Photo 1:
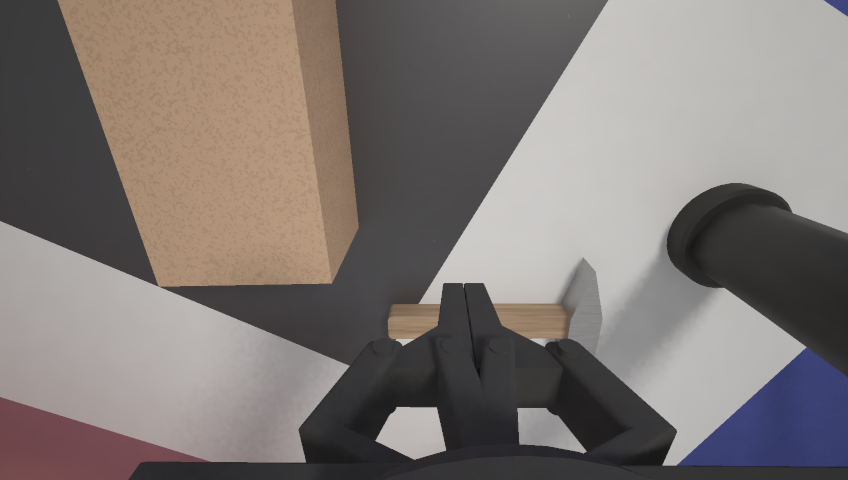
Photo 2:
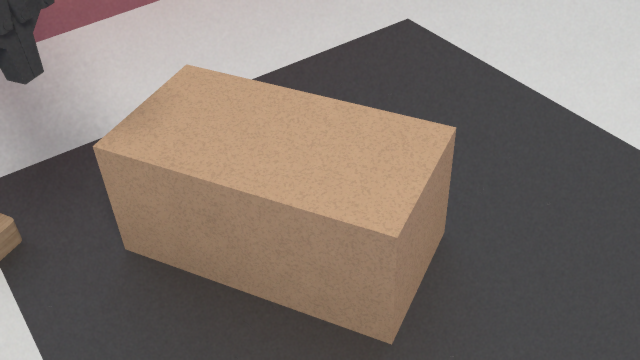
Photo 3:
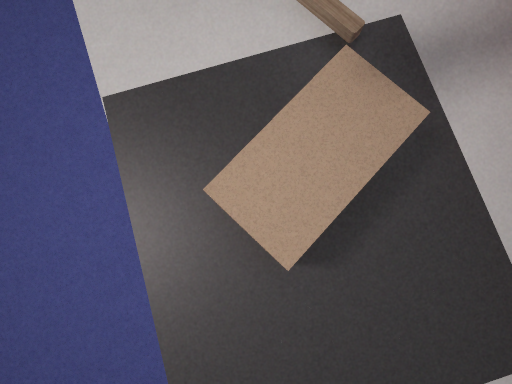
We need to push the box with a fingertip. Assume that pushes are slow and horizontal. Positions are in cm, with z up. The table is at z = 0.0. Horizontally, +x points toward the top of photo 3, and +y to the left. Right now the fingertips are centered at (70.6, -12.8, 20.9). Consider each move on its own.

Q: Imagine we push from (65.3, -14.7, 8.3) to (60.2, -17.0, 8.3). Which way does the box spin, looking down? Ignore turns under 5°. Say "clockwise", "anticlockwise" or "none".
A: none

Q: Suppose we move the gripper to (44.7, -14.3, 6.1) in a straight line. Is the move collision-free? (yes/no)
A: no

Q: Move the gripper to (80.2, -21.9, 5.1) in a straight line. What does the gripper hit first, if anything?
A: Nothing
